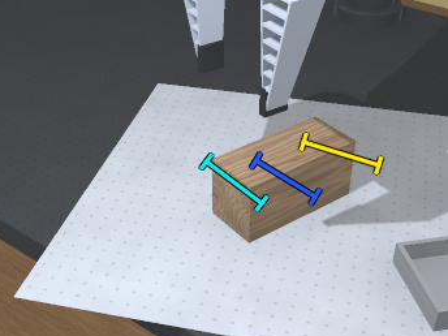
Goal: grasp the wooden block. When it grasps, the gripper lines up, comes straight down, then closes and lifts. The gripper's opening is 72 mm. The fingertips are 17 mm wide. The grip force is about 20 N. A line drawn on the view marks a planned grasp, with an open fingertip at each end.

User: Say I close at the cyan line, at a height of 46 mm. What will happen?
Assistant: It's held firmly, and lifts cleanly.
